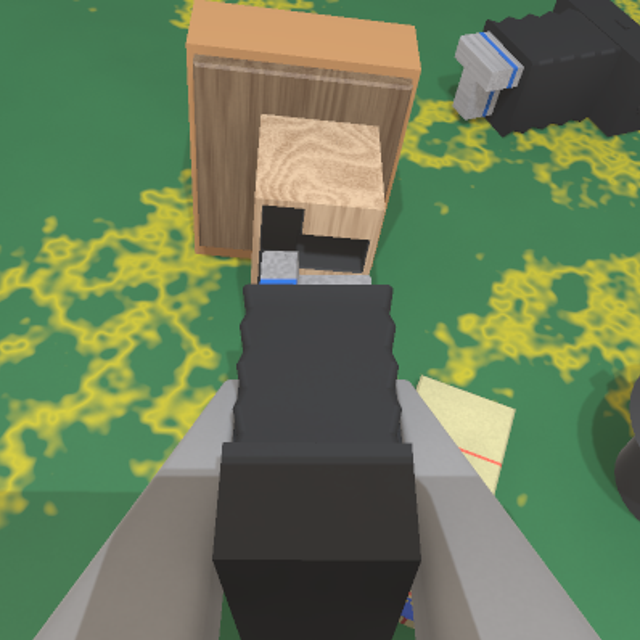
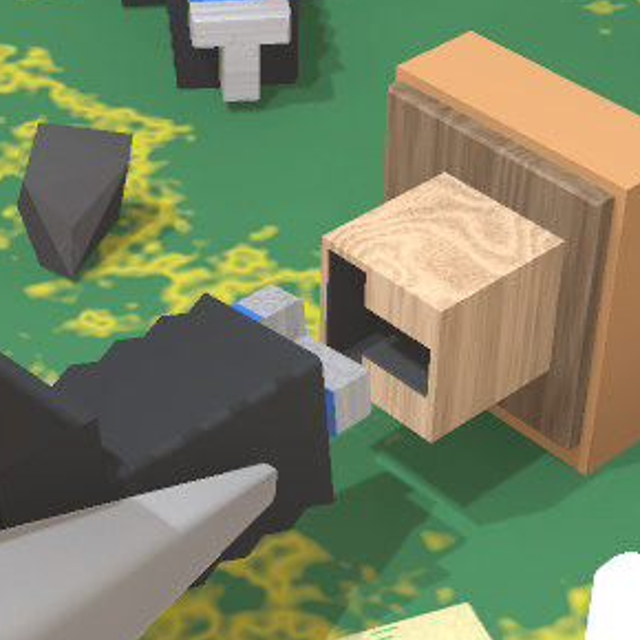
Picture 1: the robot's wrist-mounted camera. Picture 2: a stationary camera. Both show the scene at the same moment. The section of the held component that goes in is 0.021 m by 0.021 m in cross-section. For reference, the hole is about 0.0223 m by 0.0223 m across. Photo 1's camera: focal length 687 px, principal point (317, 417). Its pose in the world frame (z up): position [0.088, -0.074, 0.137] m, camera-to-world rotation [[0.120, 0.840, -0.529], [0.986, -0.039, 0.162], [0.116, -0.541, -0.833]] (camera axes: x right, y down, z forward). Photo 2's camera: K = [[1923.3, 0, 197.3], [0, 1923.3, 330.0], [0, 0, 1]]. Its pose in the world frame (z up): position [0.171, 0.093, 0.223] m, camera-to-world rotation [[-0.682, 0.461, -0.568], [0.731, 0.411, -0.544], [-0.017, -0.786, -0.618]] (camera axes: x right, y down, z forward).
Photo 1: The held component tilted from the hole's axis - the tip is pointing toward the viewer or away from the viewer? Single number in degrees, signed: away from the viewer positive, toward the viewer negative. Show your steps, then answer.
Tip at (317, 287)
50 mm back along its center line: (316, 516)
If it were straight, that would be at (317, 514)
The difference has a component of 2.4 px away from the viewer
At about 2.61 px/mm, that's 2.4 / 2.61 = 0.9 mm
Its back end leans asin(0.9 / 50) = 1° that way, so its tip points toward the viewer
Answer: -1
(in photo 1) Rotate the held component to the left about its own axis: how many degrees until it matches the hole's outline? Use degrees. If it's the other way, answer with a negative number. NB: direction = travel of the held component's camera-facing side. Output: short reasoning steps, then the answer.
Across its tip, its midline runs from (268, 287) to (367, 287)
Matched to the hole, that would run from (268, 283) to (366, 291)
So it's rolled about 6° to the left
Answer: -6
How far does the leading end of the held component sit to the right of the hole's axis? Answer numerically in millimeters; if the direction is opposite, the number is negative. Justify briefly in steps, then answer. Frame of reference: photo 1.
Tip at (317, 287), hole at (313, 252)
Gap along the axis ≈ 11.8 mm
Pushed straight in, it lands at (317, 246)
Its miss has a component of 4.4 px to the right
Scale that way ≈ 4.7 px/mm
Offset = 4.4 / 4.7 = 0.9 mm
Answer: 0.9
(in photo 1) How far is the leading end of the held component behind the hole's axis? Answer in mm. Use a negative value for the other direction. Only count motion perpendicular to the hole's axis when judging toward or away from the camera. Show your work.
Photo 1: tip at (317, 287), hole at (313, 252)
Photo 2: tip at (324, 364), hole at (376, 339)
Let g be the gap along the axis, d the offset away from photo 1's camera, and s the offset to the right in photo 1
s ≈ 0.9 mm
In photo 1 it looks 6.8 mm out along the axis: 0.69 g + 0.73 d = 6.8
In photo 2 it looks -0.7 mm across the axis (down is positive): 0.74 d + 0.67 s = -0.7
Solving: g = 11.7 mm, d = -1.8 mm
Answer: -1.8
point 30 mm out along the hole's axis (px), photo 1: (312, 364)
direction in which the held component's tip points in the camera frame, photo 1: [0.00, -0.85, 0.53]
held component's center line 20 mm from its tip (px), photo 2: (225, 422)
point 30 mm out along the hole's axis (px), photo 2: (232, 422)
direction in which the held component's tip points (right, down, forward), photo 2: [0.77, -0.42, 0.49]
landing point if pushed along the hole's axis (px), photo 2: (380, 332)
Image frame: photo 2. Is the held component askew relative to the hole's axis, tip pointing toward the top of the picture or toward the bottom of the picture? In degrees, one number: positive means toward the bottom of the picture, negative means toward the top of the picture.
-1
